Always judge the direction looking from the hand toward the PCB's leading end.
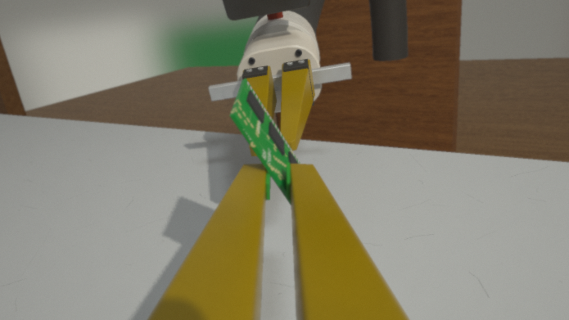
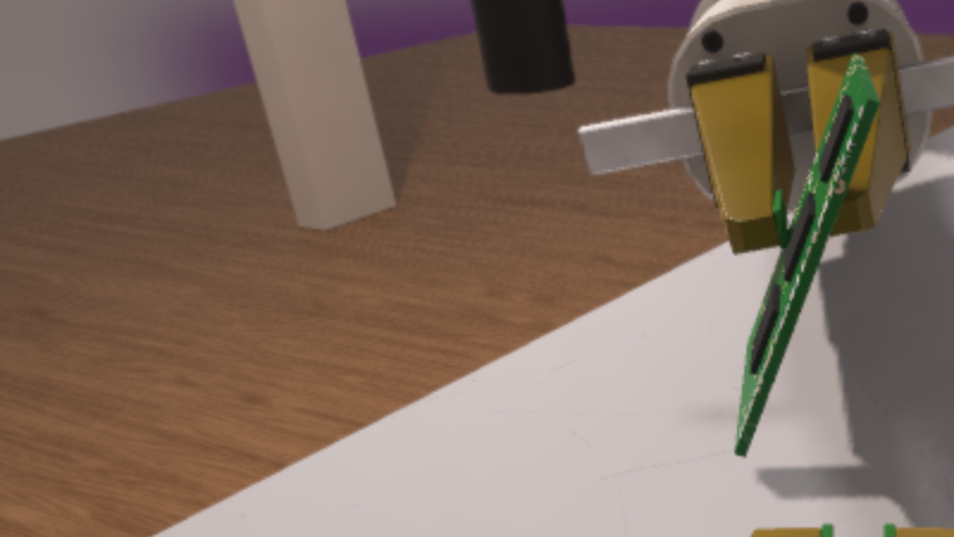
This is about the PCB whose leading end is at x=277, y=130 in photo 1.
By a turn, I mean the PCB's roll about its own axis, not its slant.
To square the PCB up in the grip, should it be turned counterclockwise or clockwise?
Clockwise
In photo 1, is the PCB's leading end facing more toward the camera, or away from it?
Away
